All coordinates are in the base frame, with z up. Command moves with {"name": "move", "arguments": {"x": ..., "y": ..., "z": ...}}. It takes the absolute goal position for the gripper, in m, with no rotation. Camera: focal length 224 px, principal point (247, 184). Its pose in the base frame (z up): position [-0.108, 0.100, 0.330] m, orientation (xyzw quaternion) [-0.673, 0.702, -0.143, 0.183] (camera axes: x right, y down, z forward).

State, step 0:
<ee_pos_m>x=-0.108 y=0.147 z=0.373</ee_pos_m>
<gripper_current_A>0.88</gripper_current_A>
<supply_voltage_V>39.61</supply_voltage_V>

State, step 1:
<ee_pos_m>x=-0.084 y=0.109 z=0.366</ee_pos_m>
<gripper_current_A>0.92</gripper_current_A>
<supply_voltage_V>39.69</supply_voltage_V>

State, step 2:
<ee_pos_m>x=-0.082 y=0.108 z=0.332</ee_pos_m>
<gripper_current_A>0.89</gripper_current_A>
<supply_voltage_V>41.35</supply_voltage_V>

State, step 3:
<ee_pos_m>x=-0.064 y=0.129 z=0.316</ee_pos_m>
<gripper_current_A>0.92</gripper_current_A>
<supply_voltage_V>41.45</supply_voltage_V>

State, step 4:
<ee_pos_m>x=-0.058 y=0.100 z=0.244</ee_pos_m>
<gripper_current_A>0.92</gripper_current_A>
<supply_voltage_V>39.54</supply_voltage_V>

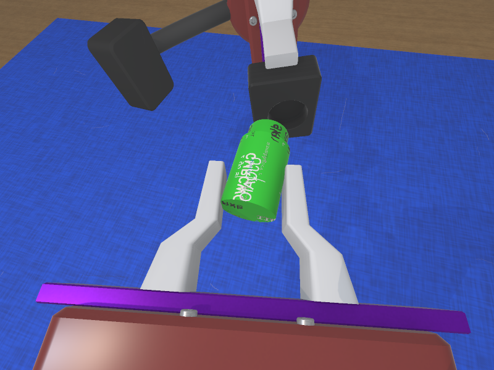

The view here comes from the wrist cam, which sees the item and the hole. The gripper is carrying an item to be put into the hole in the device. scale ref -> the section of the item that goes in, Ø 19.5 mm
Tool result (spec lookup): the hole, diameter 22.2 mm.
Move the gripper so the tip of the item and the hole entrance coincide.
{"name": "move", "arguments": {"x": -0.039, "y": 0.088, "z": 0.234}}
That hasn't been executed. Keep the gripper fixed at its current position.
{"name": "move", "arguments": {"x": -0.058, "y": 0.100, "z": 0.244}}
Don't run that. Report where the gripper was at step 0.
x=-0.108 y=0.147 z=0.373
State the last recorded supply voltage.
39.54 V
